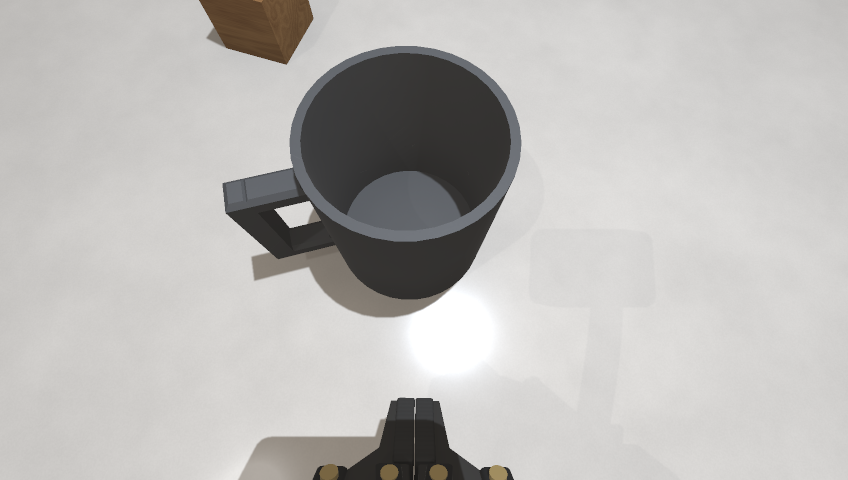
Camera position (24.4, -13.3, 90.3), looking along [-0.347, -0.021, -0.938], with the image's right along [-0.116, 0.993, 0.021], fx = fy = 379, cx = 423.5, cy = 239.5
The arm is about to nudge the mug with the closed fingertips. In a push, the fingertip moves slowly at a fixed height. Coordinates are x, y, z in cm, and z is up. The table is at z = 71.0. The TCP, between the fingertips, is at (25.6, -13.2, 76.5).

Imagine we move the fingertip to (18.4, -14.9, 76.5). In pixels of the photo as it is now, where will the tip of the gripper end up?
(394, 215)

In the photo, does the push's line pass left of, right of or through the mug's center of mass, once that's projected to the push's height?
Through it

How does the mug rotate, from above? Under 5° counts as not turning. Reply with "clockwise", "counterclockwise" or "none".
none

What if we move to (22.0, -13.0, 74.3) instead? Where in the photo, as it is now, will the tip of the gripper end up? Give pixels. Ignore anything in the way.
(431, 320)

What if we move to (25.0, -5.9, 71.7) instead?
(577, 414)
